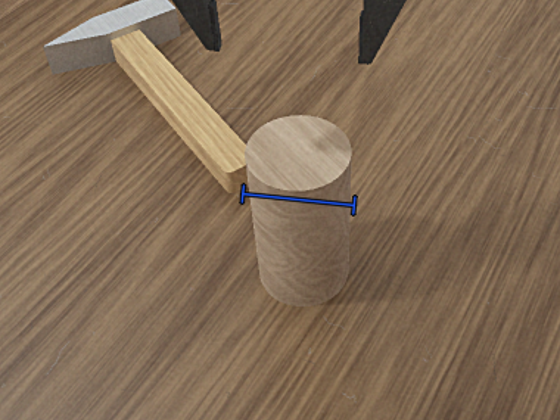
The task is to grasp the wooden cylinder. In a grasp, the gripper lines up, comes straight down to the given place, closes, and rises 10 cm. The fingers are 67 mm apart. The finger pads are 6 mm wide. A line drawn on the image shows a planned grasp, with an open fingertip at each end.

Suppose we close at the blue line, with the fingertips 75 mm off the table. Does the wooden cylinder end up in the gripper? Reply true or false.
true
